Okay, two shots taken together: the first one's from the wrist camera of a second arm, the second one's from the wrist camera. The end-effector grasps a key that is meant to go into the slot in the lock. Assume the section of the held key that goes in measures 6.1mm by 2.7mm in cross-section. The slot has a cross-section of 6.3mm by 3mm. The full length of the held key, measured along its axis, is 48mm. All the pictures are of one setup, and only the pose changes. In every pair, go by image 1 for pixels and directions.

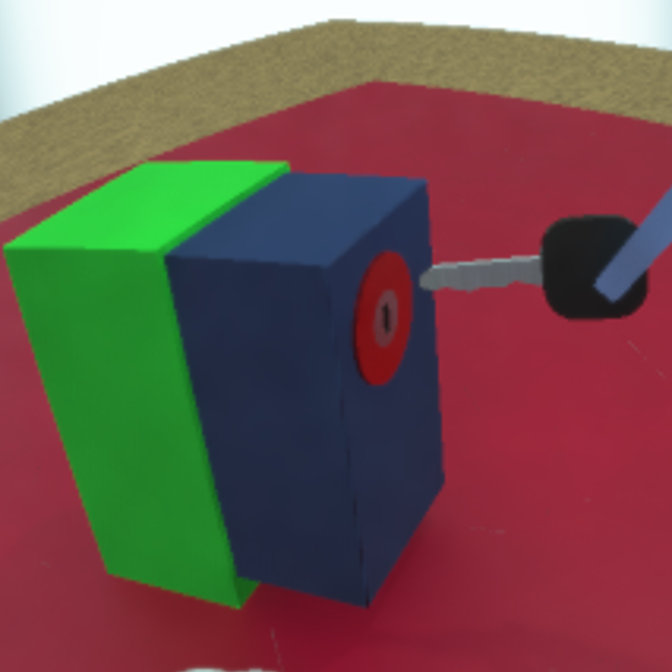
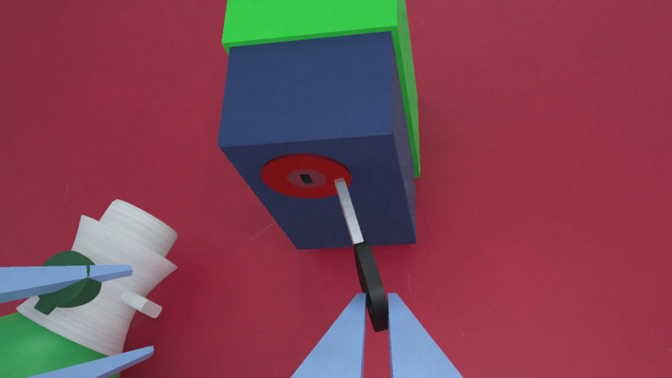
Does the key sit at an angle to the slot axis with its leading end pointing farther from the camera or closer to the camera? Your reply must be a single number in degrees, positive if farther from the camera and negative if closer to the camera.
-13

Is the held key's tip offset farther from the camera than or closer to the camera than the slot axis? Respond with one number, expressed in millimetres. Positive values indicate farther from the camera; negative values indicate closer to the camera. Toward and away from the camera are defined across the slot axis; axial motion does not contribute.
8

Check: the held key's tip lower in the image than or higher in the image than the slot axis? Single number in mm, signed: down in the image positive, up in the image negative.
-9

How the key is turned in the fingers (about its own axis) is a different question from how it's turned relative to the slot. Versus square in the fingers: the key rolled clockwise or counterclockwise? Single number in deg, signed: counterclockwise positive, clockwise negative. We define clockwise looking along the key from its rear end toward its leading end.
1
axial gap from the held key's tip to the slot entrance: 3 mm

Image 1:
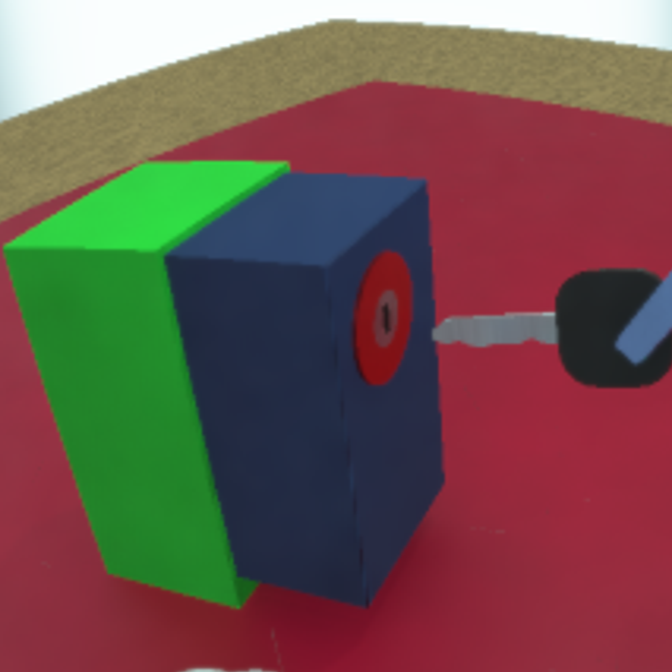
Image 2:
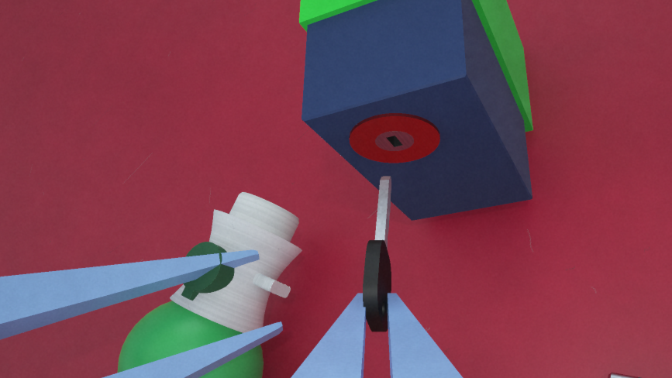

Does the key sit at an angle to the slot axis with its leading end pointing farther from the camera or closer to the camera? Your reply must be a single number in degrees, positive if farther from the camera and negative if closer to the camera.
5

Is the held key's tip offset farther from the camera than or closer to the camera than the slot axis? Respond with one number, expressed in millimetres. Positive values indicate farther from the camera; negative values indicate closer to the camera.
-2

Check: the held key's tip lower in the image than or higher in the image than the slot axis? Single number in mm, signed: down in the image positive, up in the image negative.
2

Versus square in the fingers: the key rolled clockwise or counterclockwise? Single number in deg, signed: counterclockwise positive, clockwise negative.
9
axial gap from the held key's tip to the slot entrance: 12 mm

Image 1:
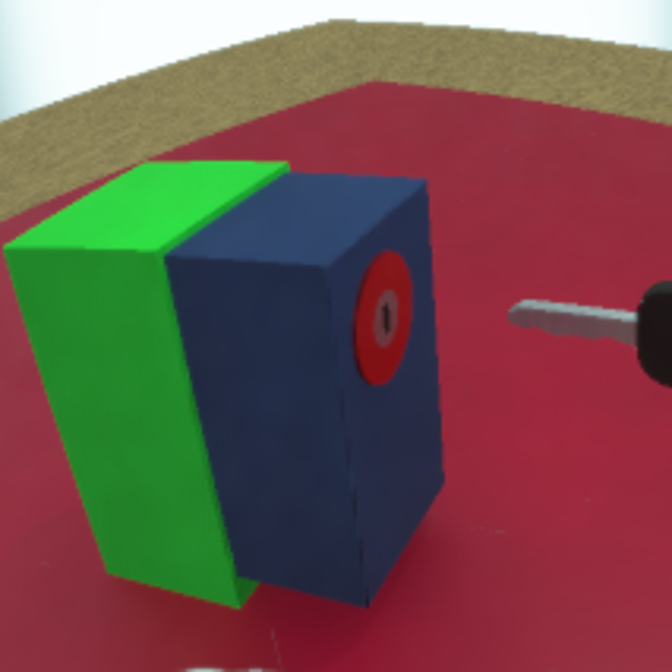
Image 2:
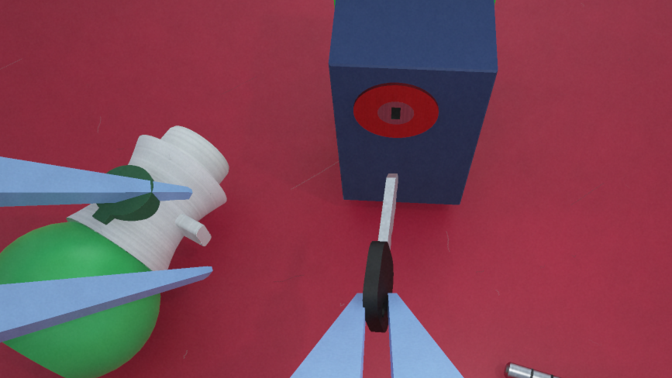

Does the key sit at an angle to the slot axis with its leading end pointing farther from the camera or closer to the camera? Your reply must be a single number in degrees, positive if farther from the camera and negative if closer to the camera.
5

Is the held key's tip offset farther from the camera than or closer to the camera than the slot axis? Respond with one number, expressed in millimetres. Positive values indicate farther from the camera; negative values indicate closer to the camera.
-2

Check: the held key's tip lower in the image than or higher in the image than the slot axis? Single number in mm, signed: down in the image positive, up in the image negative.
-4

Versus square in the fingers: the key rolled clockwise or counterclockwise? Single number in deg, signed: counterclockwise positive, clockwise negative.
9
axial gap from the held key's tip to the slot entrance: 27 mm

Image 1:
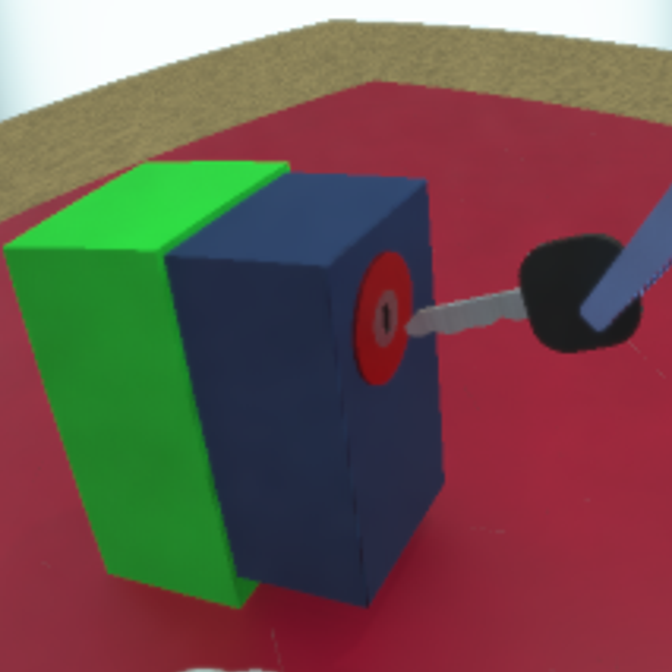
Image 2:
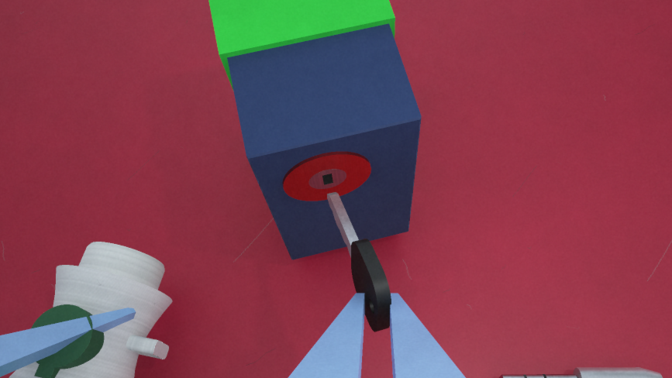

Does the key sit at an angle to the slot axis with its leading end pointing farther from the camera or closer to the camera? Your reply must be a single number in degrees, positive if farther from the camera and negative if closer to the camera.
3

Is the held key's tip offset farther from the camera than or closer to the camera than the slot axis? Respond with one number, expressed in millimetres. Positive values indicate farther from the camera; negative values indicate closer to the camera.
1

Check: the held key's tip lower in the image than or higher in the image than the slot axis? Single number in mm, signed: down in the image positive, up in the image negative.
1

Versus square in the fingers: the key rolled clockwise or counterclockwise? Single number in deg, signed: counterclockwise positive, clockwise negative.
-2
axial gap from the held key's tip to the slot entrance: 5 mm
